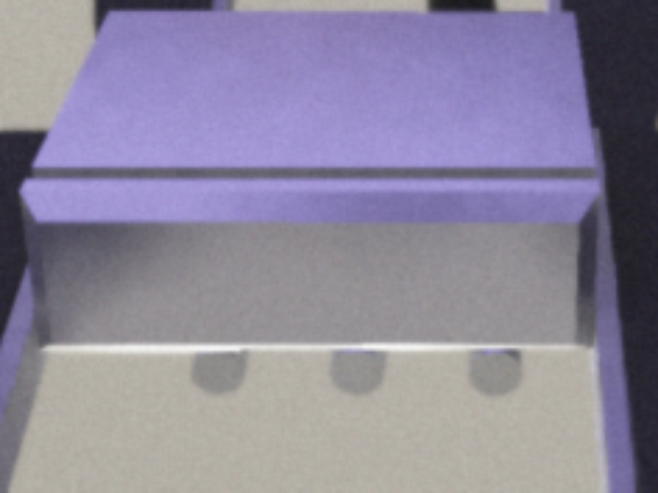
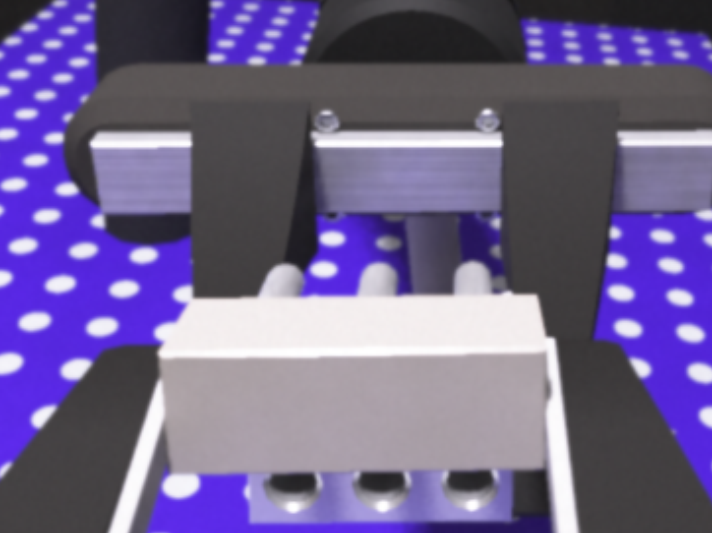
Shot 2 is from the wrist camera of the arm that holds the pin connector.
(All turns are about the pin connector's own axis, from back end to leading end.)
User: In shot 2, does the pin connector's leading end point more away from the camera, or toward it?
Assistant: away
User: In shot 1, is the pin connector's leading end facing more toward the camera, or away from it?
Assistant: toward
